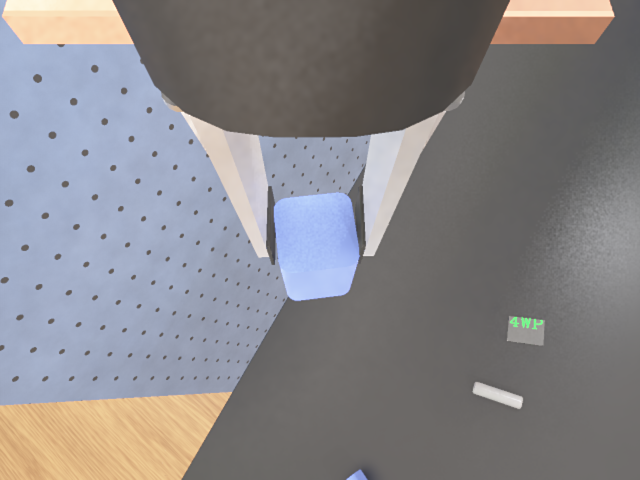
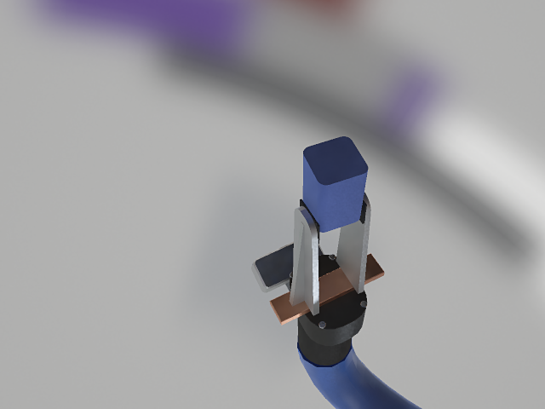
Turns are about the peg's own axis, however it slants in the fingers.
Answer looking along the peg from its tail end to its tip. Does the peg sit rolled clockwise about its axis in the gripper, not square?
No

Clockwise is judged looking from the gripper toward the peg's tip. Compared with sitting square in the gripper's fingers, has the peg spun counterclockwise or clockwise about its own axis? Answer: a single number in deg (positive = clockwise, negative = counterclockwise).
-6

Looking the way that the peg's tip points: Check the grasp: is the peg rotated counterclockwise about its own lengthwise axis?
Yes
